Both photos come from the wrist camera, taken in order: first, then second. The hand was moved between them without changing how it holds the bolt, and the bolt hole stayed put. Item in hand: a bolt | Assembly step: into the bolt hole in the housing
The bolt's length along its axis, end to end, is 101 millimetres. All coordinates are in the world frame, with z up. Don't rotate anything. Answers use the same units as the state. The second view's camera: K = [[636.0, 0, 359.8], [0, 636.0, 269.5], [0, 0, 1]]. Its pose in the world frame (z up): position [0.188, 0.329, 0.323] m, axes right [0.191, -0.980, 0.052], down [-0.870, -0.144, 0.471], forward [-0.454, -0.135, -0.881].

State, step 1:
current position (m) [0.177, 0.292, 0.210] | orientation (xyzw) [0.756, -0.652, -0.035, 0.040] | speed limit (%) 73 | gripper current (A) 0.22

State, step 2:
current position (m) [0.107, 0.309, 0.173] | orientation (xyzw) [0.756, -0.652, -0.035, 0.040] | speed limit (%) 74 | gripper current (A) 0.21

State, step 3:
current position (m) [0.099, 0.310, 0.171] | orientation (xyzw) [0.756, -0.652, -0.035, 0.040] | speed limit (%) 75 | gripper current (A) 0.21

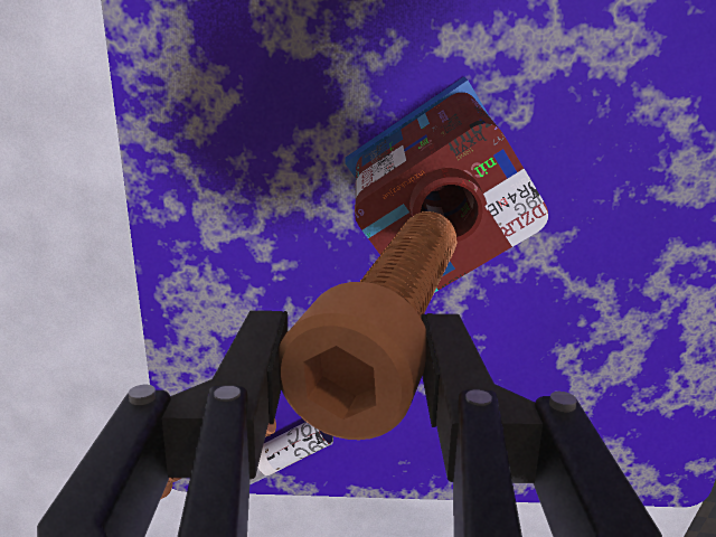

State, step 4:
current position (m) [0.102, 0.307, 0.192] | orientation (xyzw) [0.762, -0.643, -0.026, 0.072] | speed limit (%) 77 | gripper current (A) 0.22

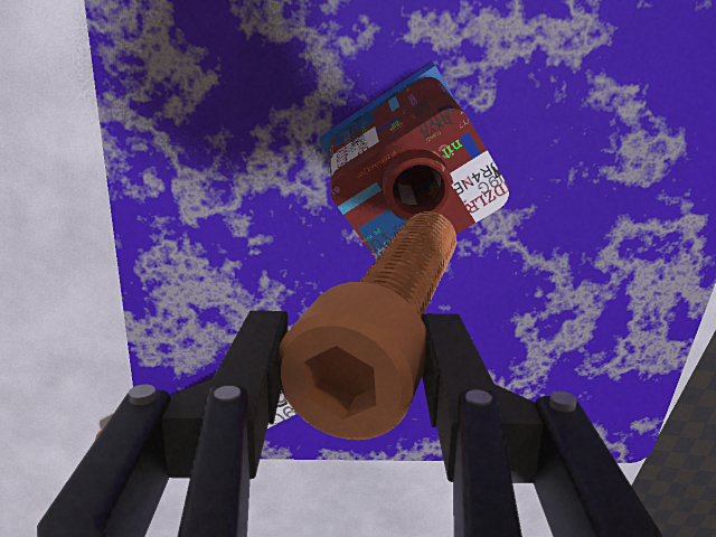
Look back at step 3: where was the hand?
[0.099, 0.310, 0.171]
